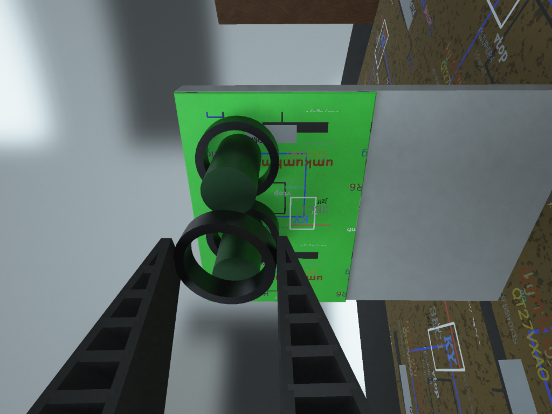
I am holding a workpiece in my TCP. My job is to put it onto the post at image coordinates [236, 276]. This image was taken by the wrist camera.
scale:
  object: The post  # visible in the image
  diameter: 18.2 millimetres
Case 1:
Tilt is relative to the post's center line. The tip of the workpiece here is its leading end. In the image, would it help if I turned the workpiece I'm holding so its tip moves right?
No

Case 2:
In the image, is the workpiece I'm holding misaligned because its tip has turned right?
Yes

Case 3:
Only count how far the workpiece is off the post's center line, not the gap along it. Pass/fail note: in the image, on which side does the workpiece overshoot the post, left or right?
Left

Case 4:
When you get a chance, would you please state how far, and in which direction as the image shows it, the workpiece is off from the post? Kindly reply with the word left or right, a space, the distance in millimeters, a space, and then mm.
left 4 mm

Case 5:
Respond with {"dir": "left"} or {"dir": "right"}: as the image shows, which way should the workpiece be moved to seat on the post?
{"dir": "right"}

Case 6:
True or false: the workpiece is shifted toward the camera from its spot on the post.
True

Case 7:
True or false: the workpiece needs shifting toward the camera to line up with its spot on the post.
False

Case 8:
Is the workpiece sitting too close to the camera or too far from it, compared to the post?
Too close
